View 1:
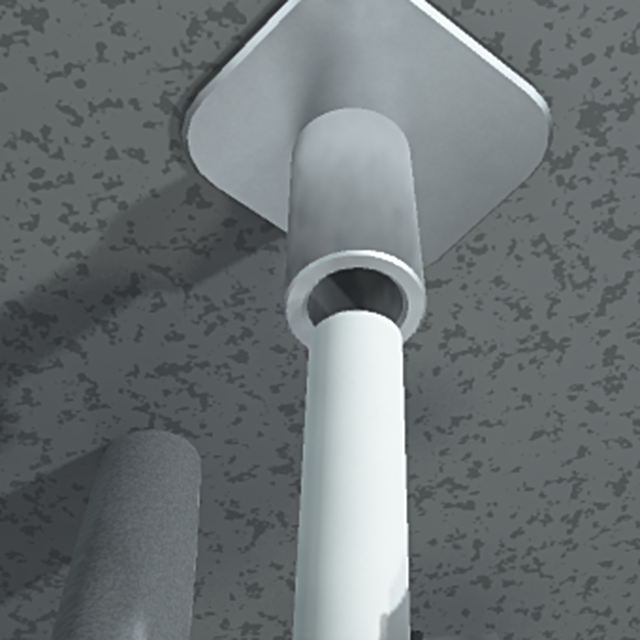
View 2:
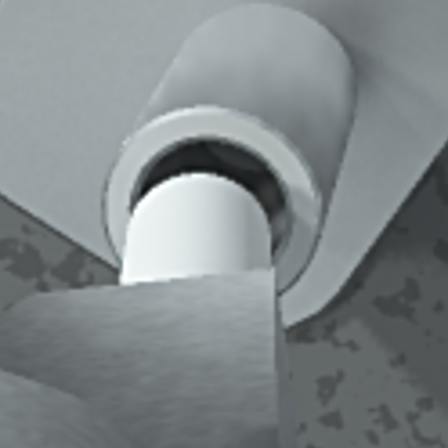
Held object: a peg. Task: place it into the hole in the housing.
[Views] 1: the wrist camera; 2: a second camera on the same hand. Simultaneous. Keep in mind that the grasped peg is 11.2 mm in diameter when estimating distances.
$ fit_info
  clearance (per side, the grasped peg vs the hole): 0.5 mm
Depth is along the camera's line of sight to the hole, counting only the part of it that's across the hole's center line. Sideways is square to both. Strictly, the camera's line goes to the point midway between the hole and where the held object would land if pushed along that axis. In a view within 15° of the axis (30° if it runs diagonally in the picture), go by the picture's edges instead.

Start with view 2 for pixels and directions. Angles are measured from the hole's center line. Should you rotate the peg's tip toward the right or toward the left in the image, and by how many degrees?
Toward the right, 8°
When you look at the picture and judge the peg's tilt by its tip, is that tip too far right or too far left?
The tip is too far left.
